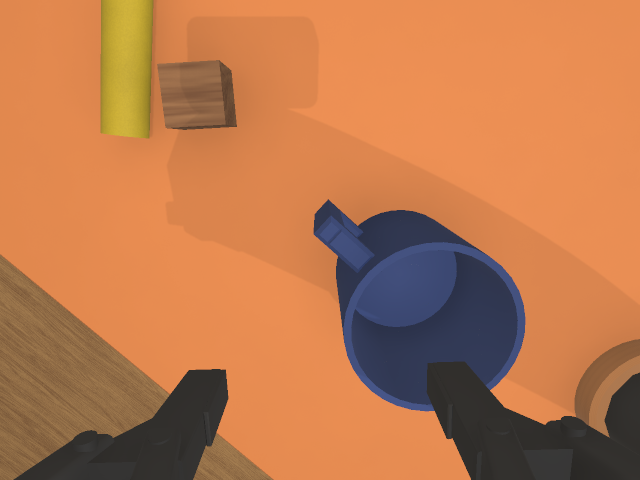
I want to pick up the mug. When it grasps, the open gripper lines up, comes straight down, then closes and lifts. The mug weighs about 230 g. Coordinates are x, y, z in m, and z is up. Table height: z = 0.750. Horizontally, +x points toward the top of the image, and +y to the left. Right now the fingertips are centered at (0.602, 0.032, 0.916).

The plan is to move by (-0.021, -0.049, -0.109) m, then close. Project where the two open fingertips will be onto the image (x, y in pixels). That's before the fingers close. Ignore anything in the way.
(362, 308) and (465, 305)

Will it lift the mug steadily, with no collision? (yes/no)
no

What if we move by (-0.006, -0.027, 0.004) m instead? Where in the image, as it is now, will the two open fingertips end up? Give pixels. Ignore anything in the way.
(324, 412) and (527, 405)

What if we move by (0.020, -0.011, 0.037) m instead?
(242, 394) and (544, 385)

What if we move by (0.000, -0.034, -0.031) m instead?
(343, 334) and (502, 329)

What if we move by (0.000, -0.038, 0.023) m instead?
(374, 440) and (621, 433)

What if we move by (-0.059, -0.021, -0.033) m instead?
(308, 476) and (453, 472)

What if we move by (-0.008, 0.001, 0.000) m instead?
(224, 410) and (420, 404)

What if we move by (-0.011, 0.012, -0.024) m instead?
(209, 374) and (372, 369)

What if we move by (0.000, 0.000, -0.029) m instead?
(244, 337) and (406, 332)
